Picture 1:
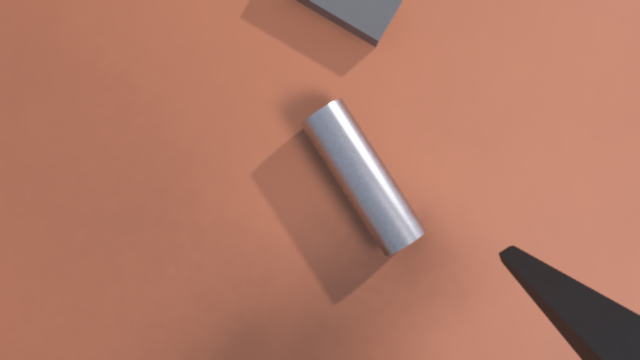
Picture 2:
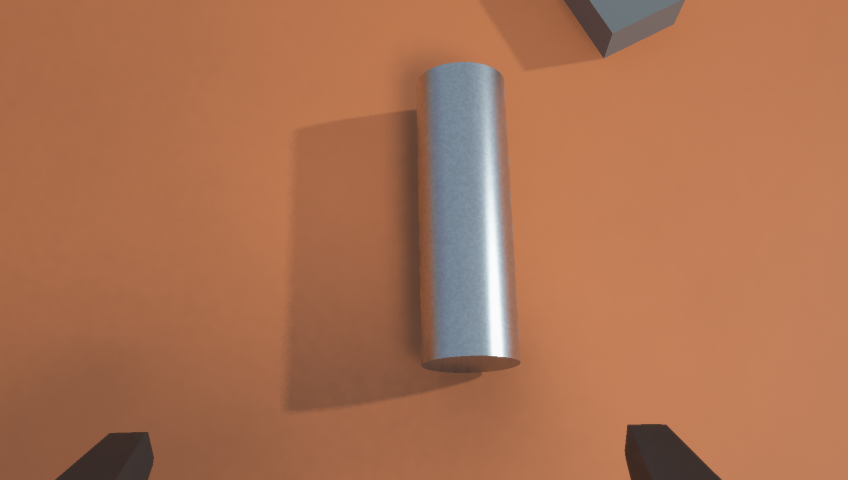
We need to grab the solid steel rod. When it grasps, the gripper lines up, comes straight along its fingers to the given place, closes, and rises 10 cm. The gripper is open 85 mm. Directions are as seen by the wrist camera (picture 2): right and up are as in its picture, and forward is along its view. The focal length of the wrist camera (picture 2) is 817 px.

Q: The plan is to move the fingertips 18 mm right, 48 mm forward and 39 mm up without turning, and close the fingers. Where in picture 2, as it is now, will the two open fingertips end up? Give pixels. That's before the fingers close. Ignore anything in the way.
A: (291, 229) and (649, 222)

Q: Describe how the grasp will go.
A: It's held firmly, and lifts cleanly.
